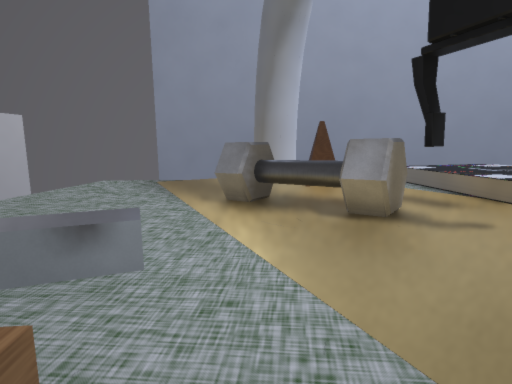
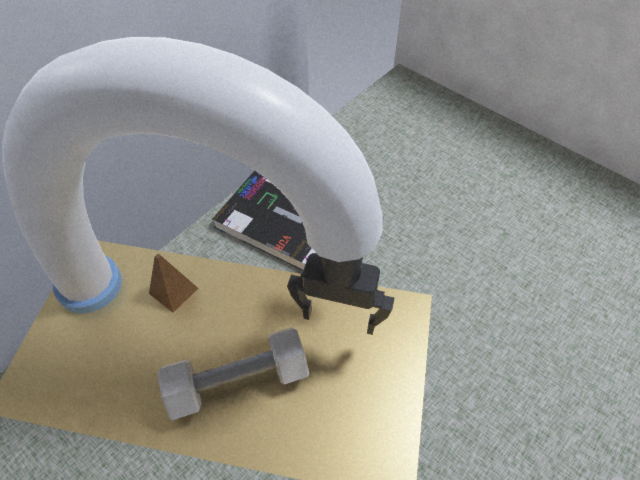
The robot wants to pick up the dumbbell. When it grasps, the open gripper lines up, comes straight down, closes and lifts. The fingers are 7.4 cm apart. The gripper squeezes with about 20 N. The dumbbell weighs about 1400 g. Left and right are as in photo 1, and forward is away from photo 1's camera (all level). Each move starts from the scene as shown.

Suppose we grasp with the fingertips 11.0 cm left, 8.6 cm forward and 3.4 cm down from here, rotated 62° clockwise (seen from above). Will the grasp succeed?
Yes

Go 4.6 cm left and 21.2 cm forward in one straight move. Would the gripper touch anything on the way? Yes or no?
Yes
